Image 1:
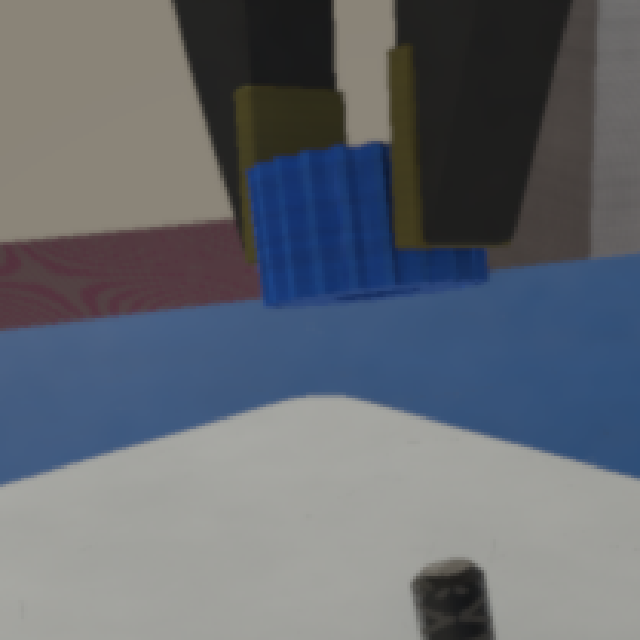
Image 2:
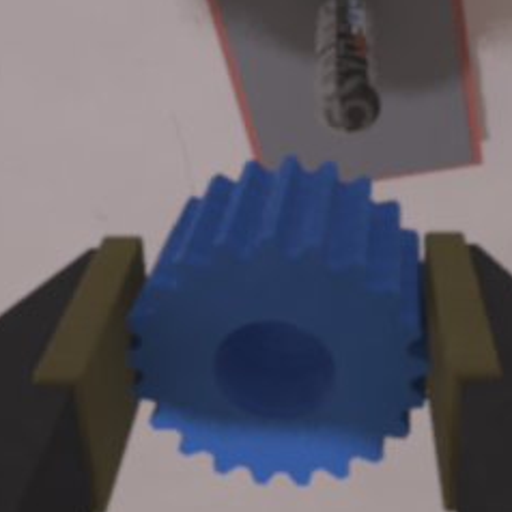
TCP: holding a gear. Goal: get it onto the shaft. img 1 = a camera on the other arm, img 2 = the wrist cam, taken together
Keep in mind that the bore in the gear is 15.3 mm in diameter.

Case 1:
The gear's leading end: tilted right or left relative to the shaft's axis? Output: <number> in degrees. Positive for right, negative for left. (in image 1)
-4
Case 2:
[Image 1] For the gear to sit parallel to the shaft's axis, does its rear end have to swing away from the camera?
no
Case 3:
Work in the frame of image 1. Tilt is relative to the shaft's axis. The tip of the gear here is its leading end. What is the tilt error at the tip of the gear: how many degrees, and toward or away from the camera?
9° toward the camera
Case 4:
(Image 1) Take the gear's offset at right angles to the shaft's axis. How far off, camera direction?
7.5 mm too far from the camera.
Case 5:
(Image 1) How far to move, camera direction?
7.5 mm toward the camera.
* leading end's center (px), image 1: (376, 294)
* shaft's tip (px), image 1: (445, 567)
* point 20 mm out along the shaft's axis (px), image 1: (425, 454)
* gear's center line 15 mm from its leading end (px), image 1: (366, 202)
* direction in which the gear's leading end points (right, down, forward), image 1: [0.11, 0.97, 0.20]
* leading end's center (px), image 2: (295, 271)
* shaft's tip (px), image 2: (347, 112)
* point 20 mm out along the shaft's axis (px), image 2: (348, 173)
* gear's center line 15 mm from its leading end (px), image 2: (281, 337)
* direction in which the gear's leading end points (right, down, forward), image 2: [0.07, -0.40, 0.92]
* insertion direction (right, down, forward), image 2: [-0.01, -0.53, 0.85]
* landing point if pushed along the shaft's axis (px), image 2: (305, 105)
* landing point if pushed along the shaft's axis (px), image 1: (424, 559)
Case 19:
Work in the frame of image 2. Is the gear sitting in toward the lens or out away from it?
in
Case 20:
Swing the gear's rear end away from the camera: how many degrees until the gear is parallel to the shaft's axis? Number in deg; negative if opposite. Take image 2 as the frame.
+8
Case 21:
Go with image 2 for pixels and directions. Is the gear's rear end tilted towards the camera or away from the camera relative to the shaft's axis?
towards
